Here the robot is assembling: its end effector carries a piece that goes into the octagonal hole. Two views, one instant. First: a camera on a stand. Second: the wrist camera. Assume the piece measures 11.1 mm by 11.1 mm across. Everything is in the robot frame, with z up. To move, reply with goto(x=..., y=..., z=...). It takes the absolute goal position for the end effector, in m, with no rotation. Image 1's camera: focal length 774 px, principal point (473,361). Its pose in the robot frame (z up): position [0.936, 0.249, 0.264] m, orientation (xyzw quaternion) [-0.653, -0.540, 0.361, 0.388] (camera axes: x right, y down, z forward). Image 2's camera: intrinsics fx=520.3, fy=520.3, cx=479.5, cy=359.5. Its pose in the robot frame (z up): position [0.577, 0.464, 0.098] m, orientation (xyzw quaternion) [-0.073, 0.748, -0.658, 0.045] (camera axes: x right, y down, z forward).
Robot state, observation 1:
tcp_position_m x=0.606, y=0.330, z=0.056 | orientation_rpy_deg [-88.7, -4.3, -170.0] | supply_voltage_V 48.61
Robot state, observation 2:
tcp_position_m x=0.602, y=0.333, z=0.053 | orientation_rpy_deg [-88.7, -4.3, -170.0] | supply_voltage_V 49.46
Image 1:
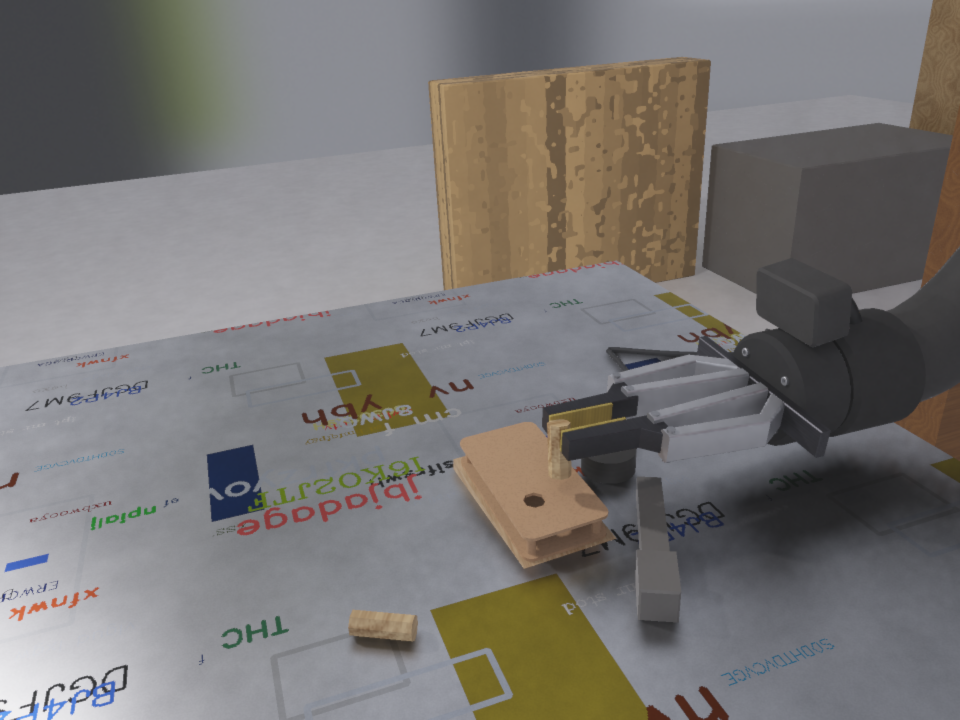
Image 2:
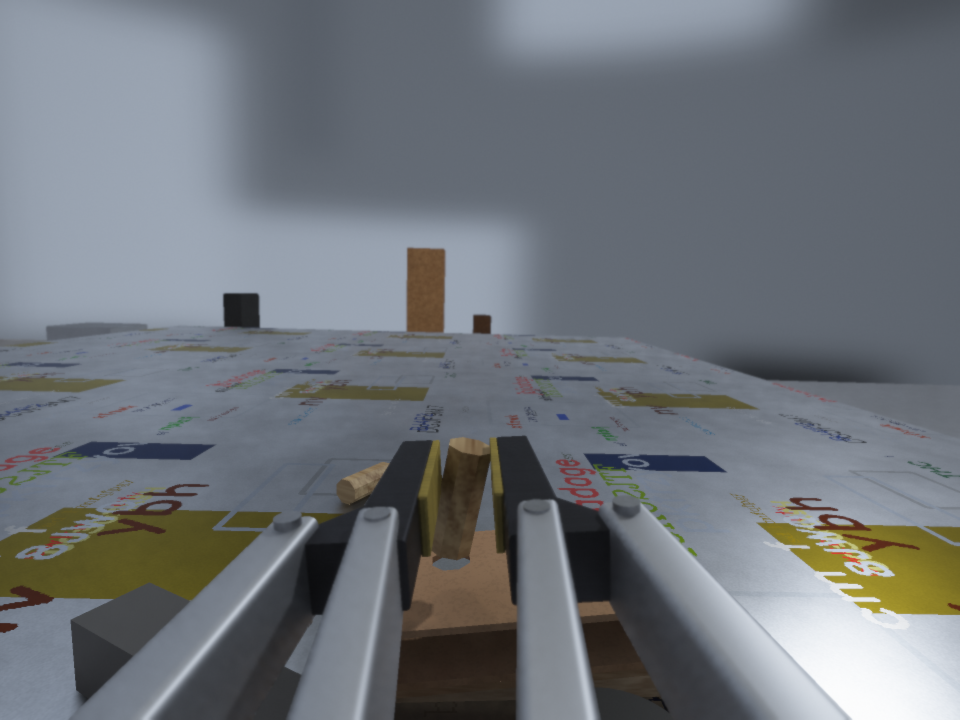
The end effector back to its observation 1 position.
goto(x=0.606, y=0.330, z=0.056)
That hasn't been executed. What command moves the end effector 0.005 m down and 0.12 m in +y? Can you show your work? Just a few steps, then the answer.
Now at x=0.602, y=0.333, z=0.053
Move by x=0.000, y=0.120, z=-0.005
x: 0.602 + 0.000 = 0.602
y: 0.333 + 0.120 = 0.453
z: 0.053 - 0.005 = 0.048
Answer: goto(x=0.602, y=0.453, z=0.048)
